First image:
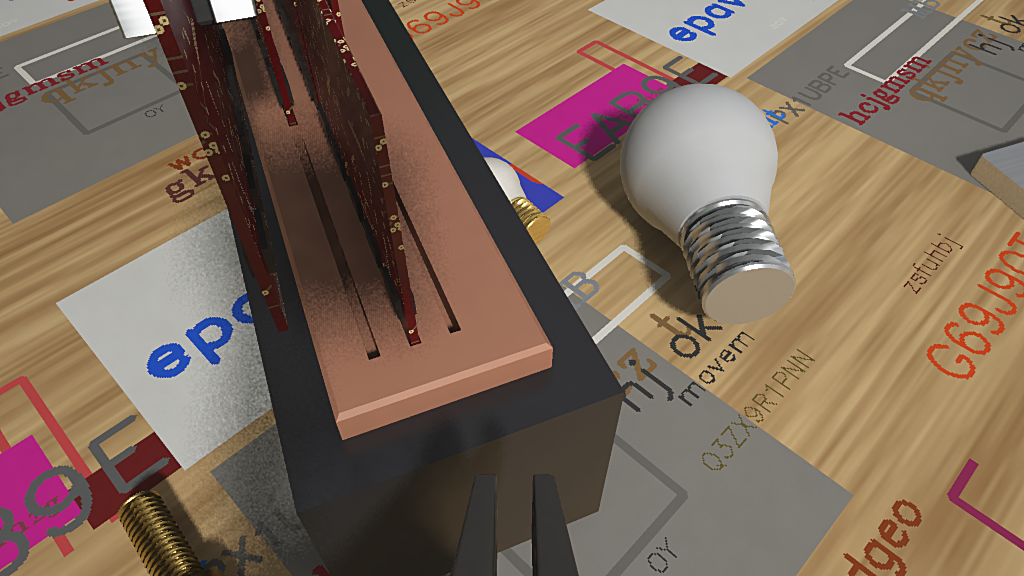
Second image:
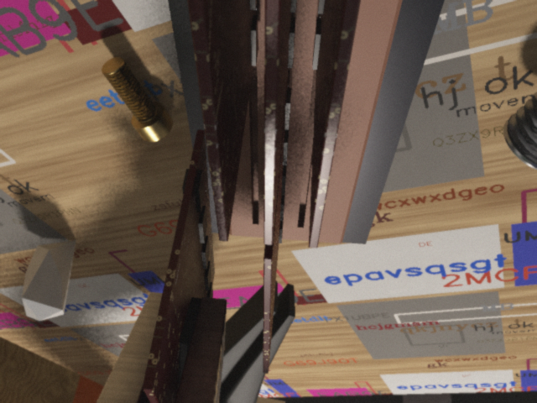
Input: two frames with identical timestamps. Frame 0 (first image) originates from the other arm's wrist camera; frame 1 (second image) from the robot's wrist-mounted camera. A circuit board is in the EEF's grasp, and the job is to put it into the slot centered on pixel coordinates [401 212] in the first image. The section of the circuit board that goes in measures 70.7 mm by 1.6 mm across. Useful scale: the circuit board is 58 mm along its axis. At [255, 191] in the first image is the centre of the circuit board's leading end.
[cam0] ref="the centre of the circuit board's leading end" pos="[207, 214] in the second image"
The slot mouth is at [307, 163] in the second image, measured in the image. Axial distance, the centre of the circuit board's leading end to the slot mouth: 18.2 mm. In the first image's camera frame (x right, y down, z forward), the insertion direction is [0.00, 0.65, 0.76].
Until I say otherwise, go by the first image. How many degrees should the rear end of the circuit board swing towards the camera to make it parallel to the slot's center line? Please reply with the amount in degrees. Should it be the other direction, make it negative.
0

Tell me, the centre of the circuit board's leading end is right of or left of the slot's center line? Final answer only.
Left

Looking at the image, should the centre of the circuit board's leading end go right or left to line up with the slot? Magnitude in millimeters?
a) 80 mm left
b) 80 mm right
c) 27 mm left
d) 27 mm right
d

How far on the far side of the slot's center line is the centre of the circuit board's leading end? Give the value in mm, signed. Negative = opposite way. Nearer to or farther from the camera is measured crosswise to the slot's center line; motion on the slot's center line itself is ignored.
-5

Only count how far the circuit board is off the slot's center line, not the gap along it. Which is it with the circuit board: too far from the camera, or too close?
Too close to the camera, 5 mm.

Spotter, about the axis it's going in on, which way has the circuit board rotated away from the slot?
Clockwise

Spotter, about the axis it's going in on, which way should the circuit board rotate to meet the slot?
Counterclockwise
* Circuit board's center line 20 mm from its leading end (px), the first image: [223, 102]
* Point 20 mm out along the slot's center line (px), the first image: [389, 139]
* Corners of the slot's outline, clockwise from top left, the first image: [356, 123], [365, 121], [459, 326], [448, 330]
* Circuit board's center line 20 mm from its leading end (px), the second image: [196, 277]
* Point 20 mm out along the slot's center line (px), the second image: [305, 220]
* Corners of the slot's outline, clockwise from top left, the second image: [313, 72], [322, 73], [303, 226], [297, 226]
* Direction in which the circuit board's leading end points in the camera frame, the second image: [0.08, -0.82, 0.57]
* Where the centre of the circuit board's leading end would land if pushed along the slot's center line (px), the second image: [216, 164]
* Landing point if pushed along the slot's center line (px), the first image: [279, 256]

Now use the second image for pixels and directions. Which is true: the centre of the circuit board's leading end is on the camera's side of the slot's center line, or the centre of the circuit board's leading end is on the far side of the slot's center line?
Far side
